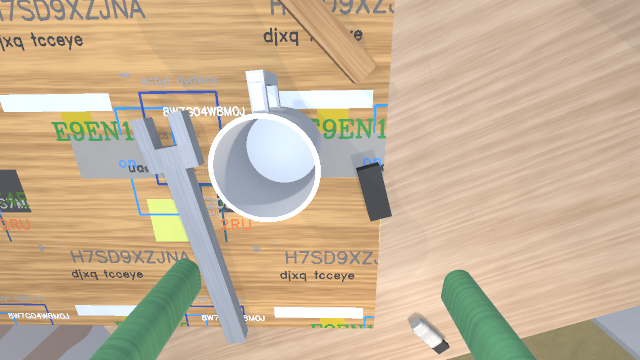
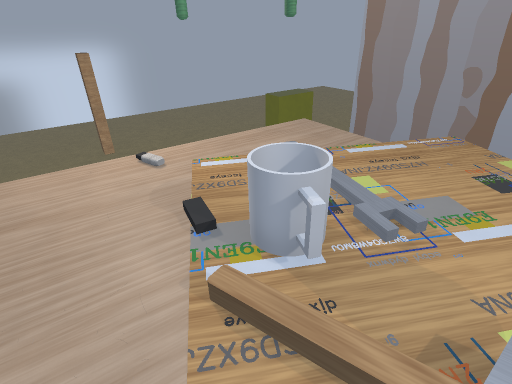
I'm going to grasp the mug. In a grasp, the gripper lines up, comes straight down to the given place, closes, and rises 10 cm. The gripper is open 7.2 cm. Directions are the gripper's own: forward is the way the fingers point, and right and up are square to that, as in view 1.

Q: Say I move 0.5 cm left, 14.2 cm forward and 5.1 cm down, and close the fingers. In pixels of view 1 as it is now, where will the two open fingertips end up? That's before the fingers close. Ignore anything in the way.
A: [275, 217] and [358, 220]

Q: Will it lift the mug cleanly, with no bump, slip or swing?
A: No.

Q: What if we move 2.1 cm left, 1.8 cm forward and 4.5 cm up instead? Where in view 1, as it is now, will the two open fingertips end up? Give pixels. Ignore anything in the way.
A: [146, 117] and [372, 124]

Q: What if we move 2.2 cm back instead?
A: [160, 336] and [479, 350]

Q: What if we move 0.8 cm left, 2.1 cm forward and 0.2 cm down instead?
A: [206, 243] and [396, 250]
